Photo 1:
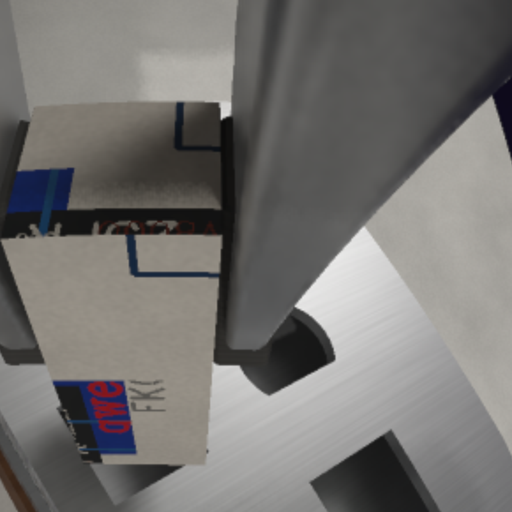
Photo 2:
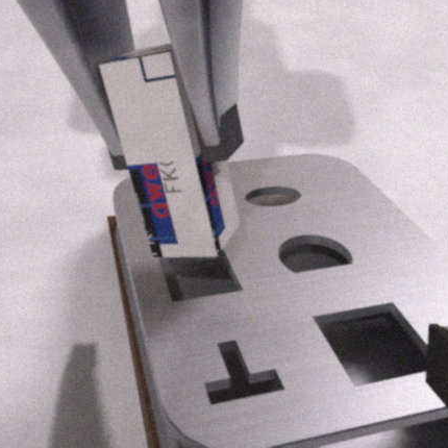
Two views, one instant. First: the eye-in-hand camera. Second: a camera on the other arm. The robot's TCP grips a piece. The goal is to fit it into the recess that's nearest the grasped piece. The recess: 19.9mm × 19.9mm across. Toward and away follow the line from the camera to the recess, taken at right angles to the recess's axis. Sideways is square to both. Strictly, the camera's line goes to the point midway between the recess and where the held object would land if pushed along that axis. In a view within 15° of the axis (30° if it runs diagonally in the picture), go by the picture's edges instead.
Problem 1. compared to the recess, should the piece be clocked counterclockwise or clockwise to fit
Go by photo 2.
counterclockwise
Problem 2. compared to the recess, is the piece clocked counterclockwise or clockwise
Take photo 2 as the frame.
clockwise
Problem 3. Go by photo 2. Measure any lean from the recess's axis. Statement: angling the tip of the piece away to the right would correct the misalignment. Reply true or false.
false
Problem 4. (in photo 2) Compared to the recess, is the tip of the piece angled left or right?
Right.
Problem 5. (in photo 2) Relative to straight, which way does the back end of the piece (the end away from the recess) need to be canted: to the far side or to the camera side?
Camera side
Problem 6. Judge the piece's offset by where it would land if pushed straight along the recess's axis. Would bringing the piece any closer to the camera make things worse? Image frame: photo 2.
Yes
